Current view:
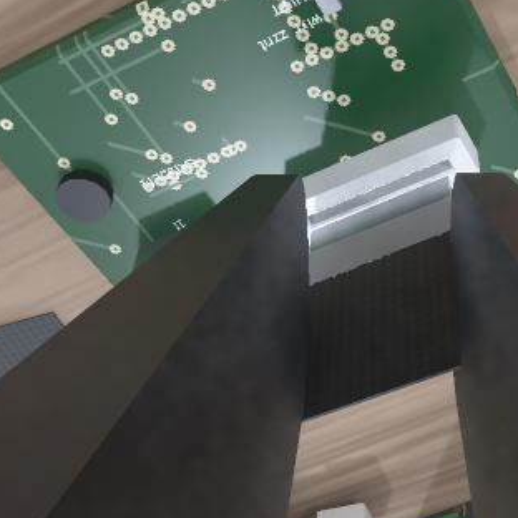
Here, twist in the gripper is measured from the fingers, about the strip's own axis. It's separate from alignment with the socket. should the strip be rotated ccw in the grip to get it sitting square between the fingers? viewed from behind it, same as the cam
no
